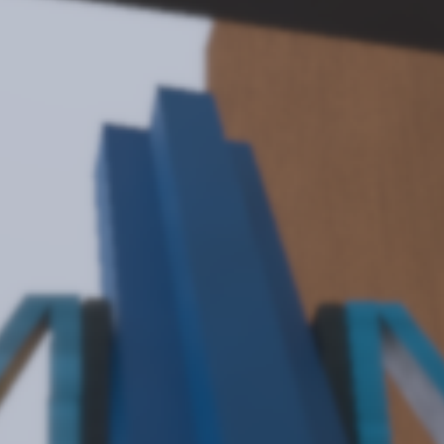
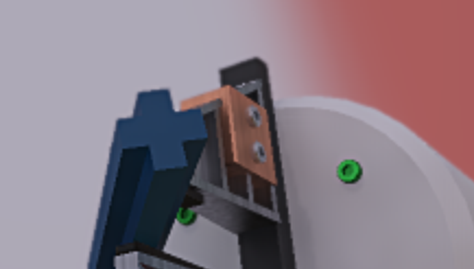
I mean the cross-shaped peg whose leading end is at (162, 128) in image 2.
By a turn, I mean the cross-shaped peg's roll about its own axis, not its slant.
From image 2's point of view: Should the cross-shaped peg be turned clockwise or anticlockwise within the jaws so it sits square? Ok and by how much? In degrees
7° clockwise
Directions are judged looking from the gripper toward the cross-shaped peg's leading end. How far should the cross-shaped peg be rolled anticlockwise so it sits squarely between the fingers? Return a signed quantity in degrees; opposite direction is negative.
7
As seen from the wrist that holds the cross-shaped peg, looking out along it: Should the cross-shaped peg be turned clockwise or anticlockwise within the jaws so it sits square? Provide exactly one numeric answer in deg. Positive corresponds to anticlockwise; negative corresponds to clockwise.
7
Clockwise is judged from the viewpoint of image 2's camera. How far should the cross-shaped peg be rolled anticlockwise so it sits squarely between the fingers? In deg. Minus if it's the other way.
-7
